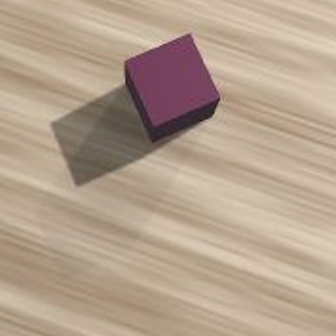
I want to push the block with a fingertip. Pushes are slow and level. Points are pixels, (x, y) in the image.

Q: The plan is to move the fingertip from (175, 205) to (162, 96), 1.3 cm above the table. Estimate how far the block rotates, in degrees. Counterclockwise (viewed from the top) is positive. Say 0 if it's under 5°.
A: -38
